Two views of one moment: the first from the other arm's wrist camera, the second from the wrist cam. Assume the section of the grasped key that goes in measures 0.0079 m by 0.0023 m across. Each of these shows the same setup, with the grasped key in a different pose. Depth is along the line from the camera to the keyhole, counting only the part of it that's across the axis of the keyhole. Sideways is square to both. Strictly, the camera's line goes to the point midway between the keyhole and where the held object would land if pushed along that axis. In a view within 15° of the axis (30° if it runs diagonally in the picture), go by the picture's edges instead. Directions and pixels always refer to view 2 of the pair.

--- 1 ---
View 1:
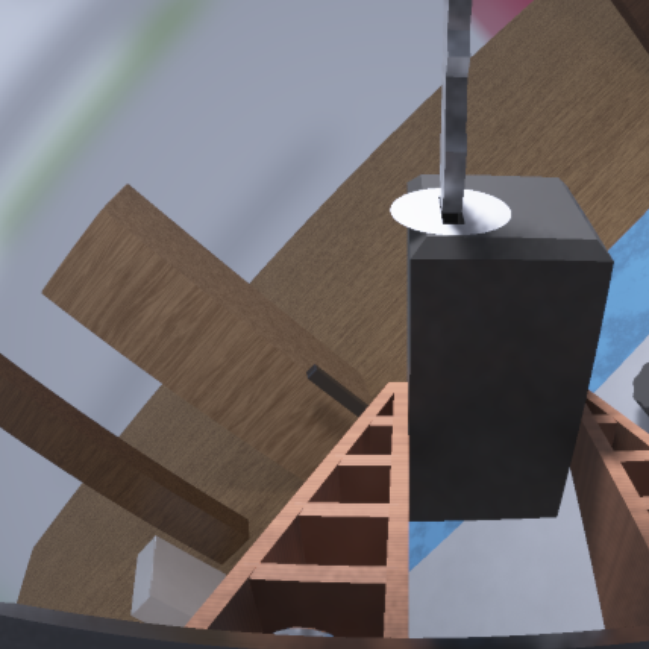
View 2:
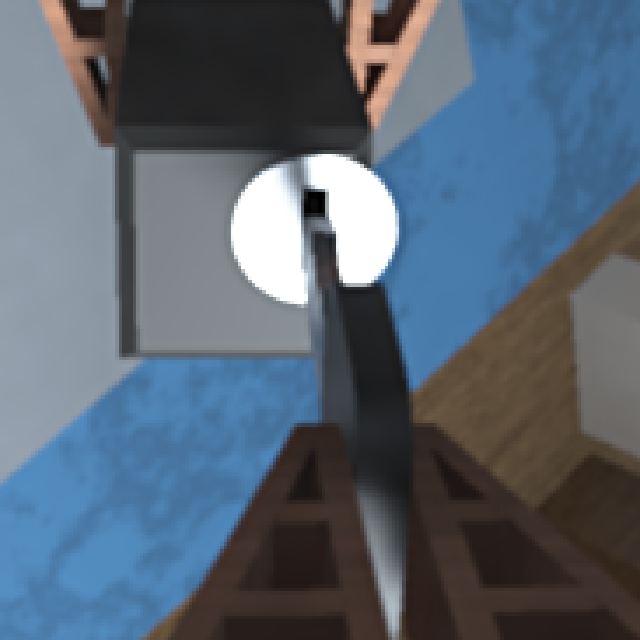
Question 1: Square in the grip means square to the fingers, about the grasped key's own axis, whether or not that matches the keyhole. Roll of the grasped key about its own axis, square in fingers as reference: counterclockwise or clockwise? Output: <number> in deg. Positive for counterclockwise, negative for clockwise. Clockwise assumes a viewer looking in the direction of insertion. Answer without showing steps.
0.0
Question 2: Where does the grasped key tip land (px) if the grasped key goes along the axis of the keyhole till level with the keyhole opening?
[314, 230]
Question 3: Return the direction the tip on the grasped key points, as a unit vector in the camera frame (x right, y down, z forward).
[-0.02, -0.53, 0.85]

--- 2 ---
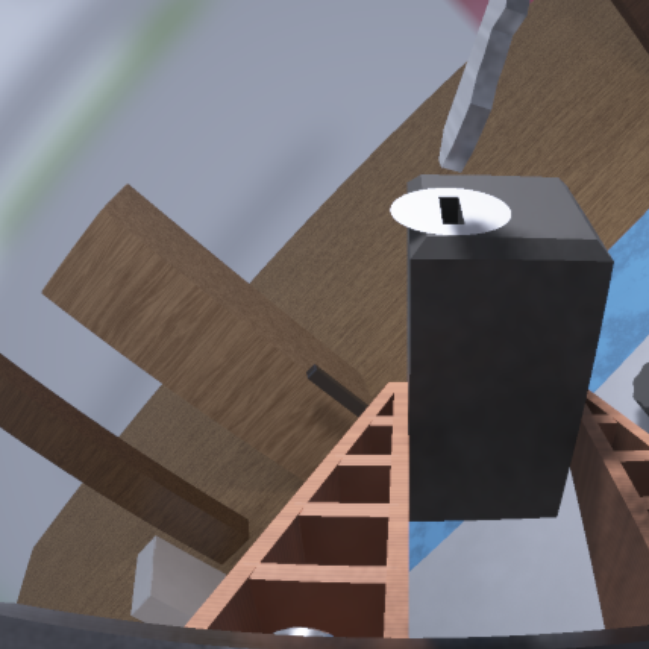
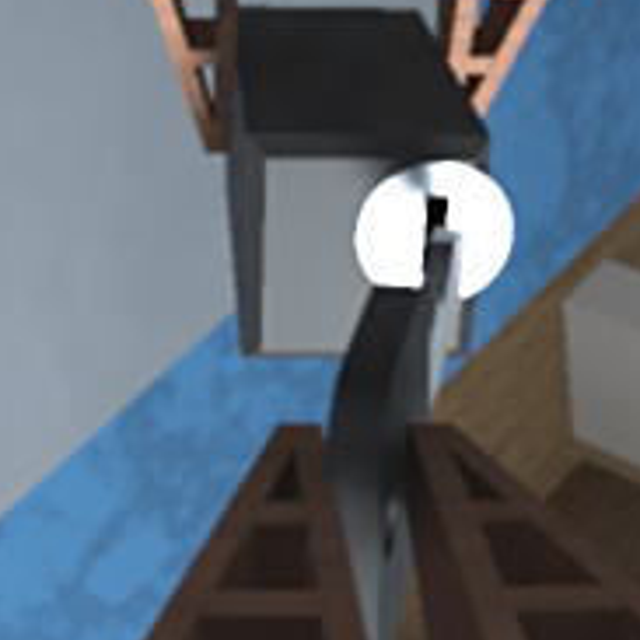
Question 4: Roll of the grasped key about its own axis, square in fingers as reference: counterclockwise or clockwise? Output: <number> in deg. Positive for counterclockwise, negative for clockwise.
3.7
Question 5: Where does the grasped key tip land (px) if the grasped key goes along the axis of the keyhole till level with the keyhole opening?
[441, 215]
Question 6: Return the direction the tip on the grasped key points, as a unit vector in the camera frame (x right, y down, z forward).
[0.26, -0.50, 0.83]

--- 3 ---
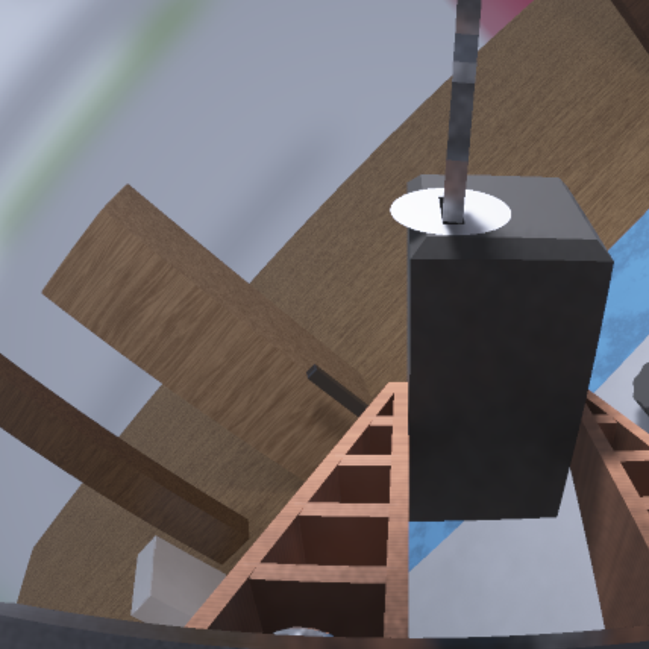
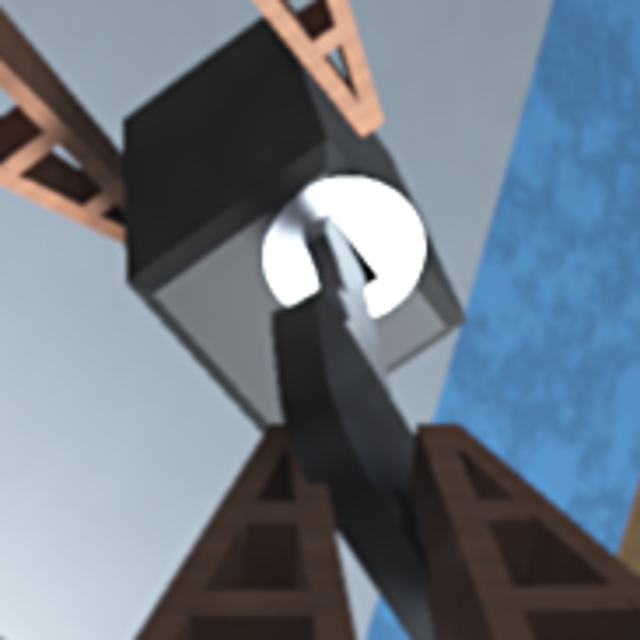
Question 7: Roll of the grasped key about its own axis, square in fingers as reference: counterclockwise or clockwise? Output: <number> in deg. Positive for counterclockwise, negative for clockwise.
31.1
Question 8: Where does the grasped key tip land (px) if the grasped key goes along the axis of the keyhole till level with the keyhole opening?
[327, 230]
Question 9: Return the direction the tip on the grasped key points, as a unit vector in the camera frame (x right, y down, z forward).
[-0.02, -0.53, 0.85]

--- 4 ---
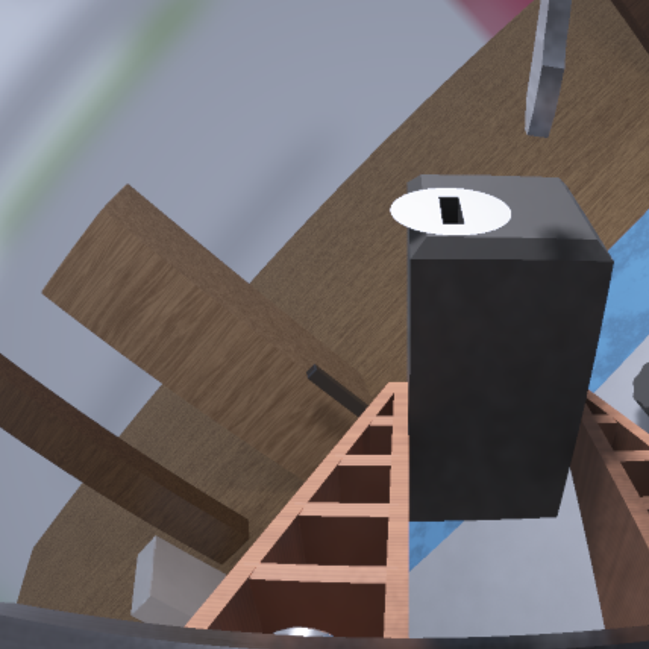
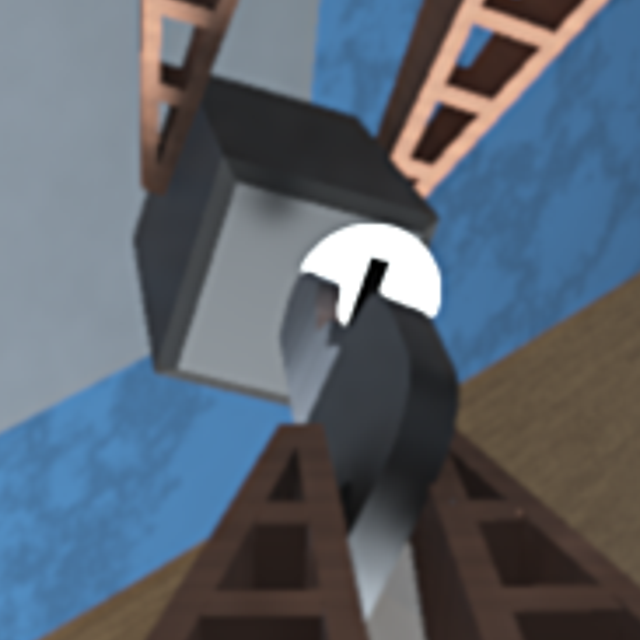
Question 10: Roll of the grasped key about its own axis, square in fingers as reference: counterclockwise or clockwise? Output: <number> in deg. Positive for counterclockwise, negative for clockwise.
-21.4
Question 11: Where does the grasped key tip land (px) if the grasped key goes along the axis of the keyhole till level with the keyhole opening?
[288, 252]
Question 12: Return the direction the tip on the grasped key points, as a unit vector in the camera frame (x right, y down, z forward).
[-0.03, -0.40, 0.92]

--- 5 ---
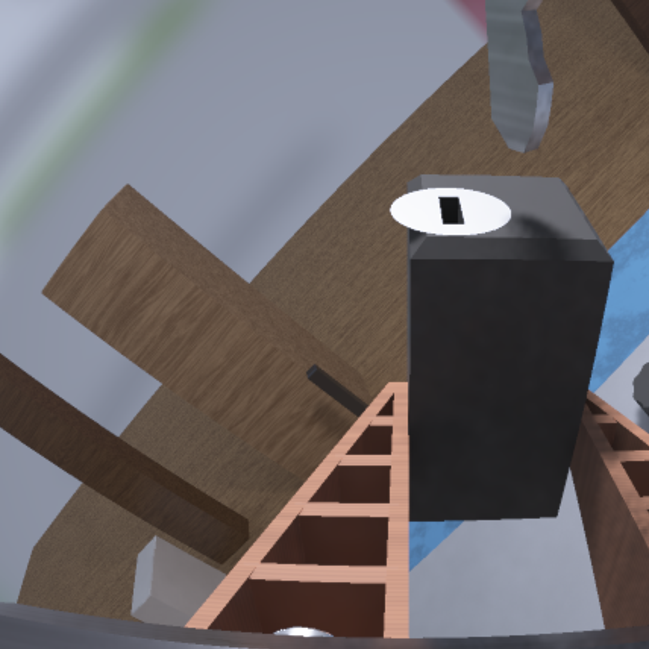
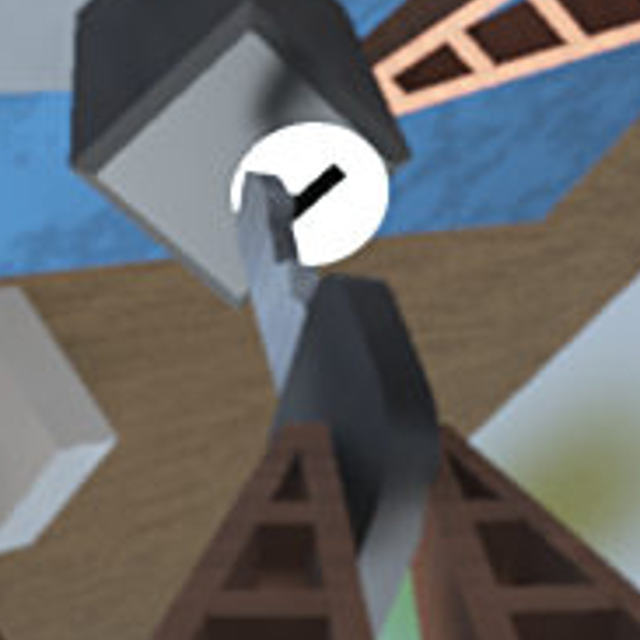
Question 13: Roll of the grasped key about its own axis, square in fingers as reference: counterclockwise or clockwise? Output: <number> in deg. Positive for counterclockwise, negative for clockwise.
-11.6
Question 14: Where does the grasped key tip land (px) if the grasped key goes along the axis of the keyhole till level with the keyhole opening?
[245, 144]
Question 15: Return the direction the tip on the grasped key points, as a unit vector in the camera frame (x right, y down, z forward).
[-0.14, -0.62, 0.77]

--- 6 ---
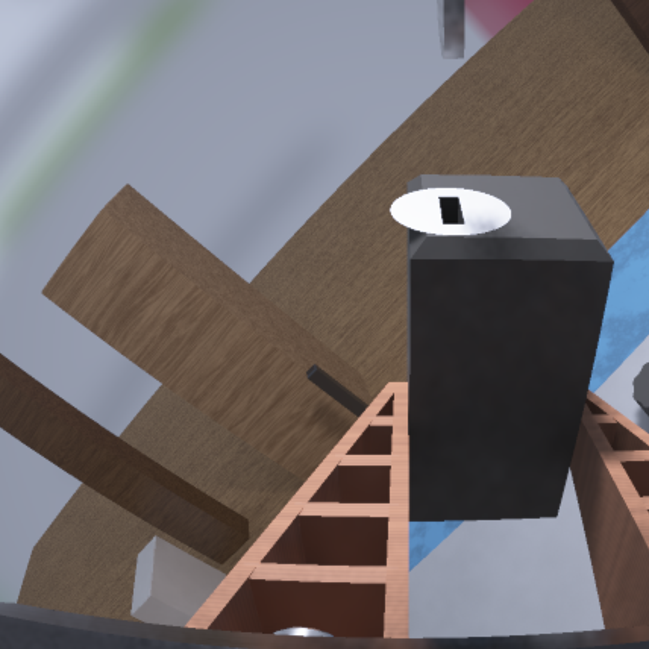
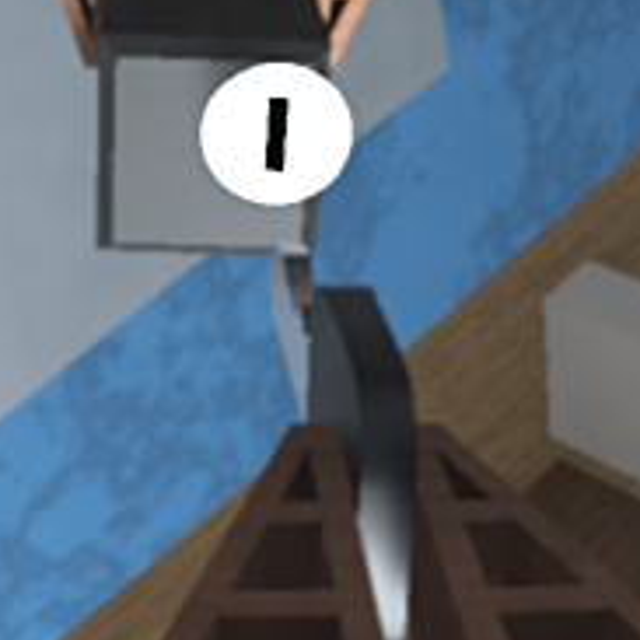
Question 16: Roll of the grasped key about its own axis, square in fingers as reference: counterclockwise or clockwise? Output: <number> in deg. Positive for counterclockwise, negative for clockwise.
0.1
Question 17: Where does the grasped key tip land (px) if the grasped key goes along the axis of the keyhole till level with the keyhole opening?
[272, 183]
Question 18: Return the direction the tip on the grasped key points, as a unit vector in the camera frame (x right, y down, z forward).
[-0.09, -0.47, 0.88]
